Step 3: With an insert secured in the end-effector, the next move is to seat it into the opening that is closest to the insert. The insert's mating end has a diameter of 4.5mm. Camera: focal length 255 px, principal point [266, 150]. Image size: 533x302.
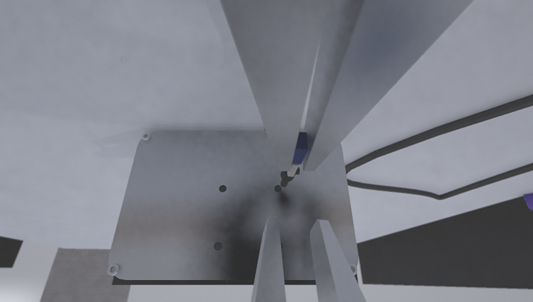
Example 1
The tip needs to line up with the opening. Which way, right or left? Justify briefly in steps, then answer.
Tip at [283, 184], opening at [277, 188]
Gap along the axis ≈ 9.4 mm
Pushed straight in, it lands at [282, 188]
Its miss has a component of 5.0 px right
Scale that way ≈ 1.49 px/mm
Offset = 5.0 / 1.49 = 3.4 mm
Answer: Left
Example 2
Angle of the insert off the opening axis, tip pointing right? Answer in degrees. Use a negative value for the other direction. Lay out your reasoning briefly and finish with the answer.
Tip at [283, 184]
50 mm back along its center line: [300, 143]
If it were straight, that would be at [290, 147]
The difference has a component of 9.1 px right
At about 2.16 px/mm, that's 9.1 / 2.16 = 4.2 mm
Its back end leans asin(4.2 / 50) = 5° that way, so its tip points left
Answer: -5
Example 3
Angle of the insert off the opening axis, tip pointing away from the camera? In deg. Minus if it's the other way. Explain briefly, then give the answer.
Tip at [283, 184]
50 mm back along its center line: [300, 143]
If it were straight, that would be at [290, 147]
The difference has a component of 5.7 px farther from the camera
At about 1.89 px/mm, that's 5.7 / 1.89 = 3.0 mm
Its back end leans asin(3.0 / 50) = 3° that way, so its tip points closer to the camera
Answer: -3
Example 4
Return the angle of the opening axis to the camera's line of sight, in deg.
19°
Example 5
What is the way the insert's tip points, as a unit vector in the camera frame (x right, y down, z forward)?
[-0.09, 0.49, 0.87]
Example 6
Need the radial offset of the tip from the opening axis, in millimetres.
3.4 mm
